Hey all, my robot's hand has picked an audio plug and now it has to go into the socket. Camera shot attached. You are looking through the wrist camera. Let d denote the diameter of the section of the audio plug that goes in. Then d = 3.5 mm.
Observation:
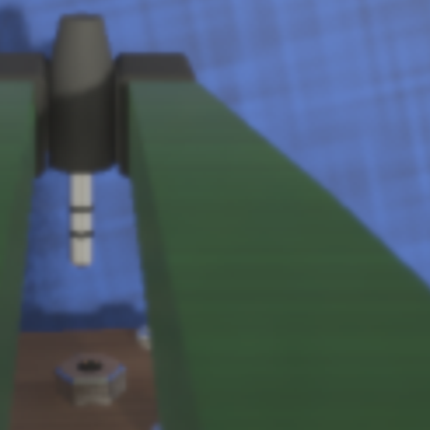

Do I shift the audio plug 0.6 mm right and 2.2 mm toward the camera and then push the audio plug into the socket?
No. That move goes the wrong way. Tilt the audio plug's tail end 2° left, pivoting on its tip. Shift the audio plug 0.6 mm right and 2.2 mm away from the camera. Then guide it straight in.
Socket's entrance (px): (89, 366)
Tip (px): (81, 263)
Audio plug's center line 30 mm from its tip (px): (81, 48)
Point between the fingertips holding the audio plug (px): (81, 99)
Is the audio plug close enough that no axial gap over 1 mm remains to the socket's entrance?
No
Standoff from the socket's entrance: 15.9 mm
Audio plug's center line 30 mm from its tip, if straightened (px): (72, 46)
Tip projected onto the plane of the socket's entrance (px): (86, 373)
